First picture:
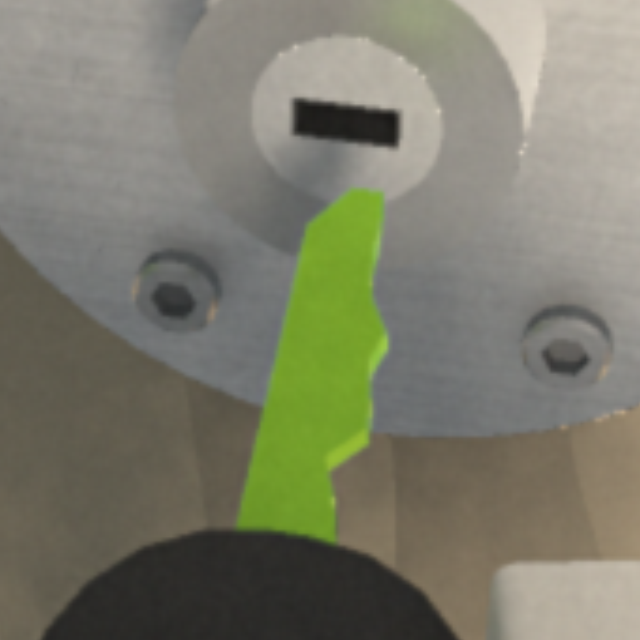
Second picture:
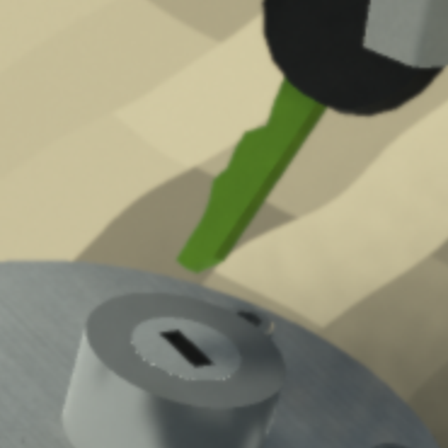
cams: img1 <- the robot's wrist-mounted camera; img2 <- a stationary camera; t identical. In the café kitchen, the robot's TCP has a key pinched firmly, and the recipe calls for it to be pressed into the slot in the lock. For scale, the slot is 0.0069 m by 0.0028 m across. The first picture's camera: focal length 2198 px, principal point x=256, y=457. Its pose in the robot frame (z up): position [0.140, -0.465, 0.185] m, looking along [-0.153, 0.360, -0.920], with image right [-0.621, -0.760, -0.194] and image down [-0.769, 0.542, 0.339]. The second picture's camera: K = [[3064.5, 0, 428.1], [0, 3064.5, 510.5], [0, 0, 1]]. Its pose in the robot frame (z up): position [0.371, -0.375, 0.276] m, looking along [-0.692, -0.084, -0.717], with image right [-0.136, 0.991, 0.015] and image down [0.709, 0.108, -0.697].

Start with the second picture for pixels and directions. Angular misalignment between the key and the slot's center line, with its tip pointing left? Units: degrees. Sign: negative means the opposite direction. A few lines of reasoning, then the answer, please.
Tip at x=186, y=266
30 mm back along its center line: x=342, y=34
If it were straight, that would be at x=255, y=18
The difference has a component of 88.8 px right
At about 9.68 px/mm, that's 88.8 / 9.68 = 9.2 mm
Its tail end leans asin(9.2 / 30) = 18° that way, so its tip points left
Final answer: 18
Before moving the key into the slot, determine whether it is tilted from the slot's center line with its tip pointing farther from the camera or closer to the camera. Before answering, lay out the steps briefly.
If it were straight, the key would be seen about 61° from end-on
It's seen about 79° from end-on
Its tail end leans 79 - 61 = 18° farther from the camera, so its tip points closer to the camera
Final answer: closer
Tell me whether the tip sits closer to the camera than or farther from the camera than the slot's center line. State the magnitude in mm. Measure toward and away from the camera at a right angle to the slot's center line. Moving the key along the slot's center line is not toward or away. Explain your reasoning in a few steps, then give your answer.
The second picture: tip at x=186, y=266, slot at x=186, y=348
The first picture: tip at x=368, y=198, slot at x=346, y=122
Let g be the gap along the axis, d the offset away from the second picture's camera, and s the offset to the right in the second picture
s ≈ -2.4 mm
In the second picture it looks 8.5 mm out along the axis: 0.86 g + 0.51 d = 8.5
In the first picture it looks 2.8 mm across the axis (right is positive): 0.87 d - 0.49 s = 2.8
Solving: g = 8.8 mm, d = 1.9 mm
Final answer: farther, 1.9 mm
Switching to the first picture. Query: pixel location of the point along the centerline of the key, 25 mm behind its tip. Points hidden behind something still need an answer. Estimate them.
x=283, y=582
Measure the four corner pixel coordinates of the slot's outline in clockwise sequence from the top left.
x=292, y=96, x=402, y=110, x=399, y=148, x=291, y=134
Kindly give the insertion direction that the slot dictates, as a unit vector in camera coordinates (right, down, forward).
[0.21, -0.63, 0.75]
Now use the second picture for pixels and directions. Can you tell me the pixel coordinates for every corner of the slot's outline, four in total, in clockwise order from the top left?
x=158, y=333, x=178, y=329, x=215, y=364, x=194, y=368
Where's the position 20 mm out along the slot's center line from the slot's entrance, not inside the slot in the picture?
x=231, y=190
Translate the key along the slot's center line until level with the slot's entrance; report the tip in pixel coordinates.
x=167, y=334
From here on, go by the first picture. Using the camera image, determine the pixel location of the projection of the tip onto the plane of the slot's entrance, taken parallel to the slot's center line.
x=393, y=122
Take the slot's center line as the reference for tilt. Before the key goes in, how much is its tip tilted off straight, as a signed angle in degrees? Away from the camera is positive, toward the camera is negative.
-24°
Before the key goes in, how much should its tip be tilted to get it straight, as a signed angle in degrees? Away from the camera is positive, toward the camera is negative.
+24°
